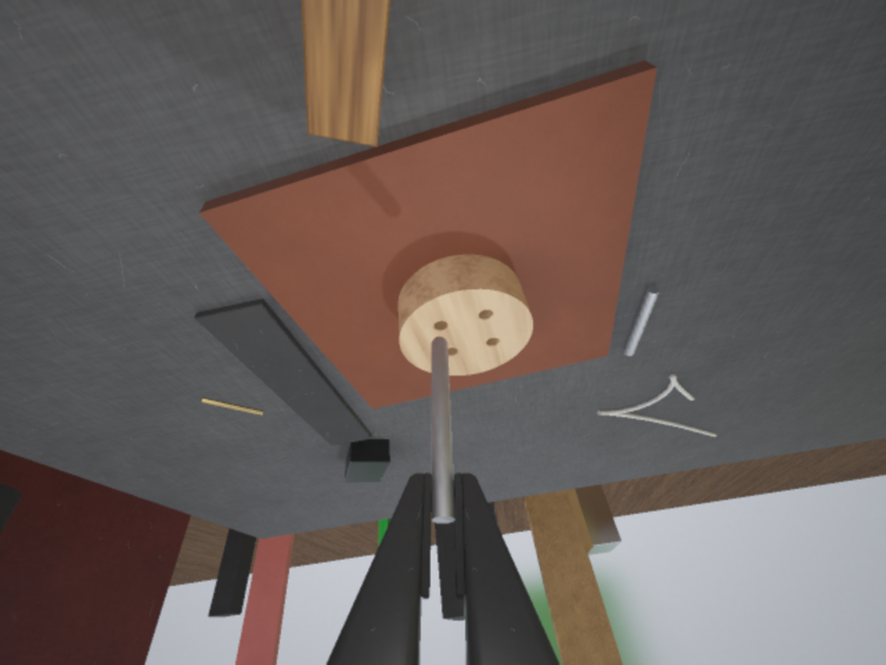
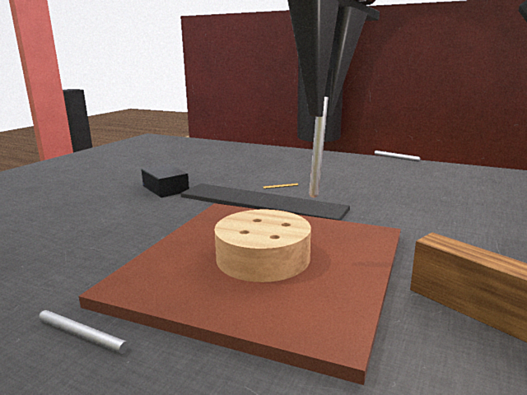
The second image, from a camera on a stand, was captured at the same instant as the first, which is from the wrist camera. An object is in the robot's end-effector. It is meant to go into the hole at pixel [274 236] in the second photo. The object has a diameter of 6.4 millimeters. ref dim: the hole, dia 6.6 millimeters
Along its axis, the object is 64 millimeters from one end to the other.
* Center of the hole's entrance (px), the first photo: (486, 315)
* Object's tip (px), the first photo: (439, 338)
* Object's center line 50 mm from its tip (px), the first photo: (442, 467)
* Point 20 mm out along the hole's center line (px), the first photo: (494, 349)
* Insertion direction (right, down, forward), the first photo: [-0.11, -0.76, 0.64]
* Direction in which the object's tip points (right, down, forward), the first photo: [-0.02, -0.75, 0.66]
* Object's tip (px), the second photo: (313, 197)
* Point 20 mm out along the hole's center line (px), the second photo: (274, 208)
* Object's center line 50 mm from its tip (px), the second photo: (320, 120)
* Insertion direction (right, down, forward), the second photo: [0.01, 0.94, 0.34]
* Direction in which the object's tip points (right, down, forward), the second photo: [-0.06, 0.96, 0.29]
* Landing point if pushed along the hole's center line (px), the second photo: (312, 229)
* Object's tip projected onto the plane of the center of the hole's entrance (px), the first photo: (433, 296)

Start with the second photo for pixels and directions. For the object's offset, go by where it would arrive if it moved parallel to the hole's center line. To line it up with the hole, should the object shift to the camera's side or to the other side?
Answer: the camera's side

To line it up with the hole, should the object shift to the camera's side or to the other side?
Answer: the camera's side

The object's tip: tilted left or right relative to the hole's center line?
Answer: Left

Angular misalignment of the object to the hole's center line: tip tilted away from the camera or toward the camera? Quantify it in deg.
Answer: Toward, 3°

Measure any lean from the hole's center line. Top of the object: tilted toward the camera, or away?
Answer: Away
